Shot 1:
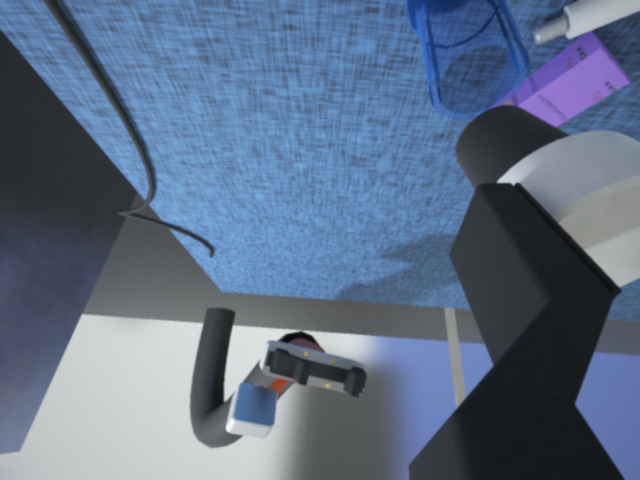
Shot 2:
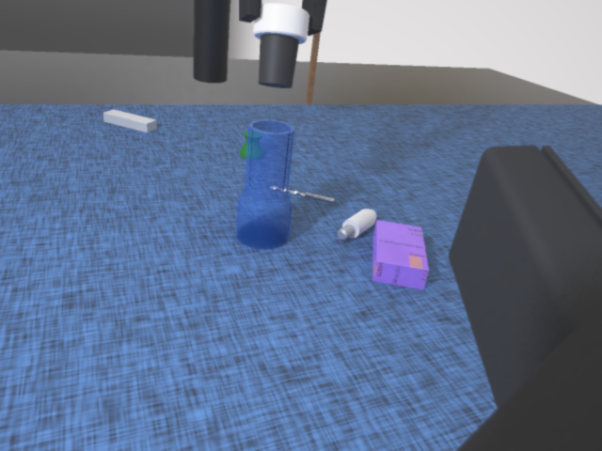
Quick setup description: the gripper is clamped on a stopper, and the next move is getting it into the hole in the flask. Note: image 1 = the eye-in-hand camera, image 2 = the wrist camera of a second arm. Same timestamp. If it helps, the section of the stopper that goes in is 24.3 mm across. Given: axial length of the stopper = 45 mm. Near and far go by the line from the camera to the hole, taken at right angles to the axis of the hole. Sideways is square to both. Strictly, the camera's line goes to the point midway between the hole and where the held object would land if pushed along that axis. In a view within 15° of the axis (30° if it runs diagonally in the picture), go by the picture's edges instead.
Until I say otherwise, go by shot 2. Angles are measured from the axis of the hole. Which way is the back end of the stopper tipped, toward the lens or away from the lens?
Away from the lens

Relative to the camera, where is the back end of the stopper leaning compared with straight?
Away from the camera
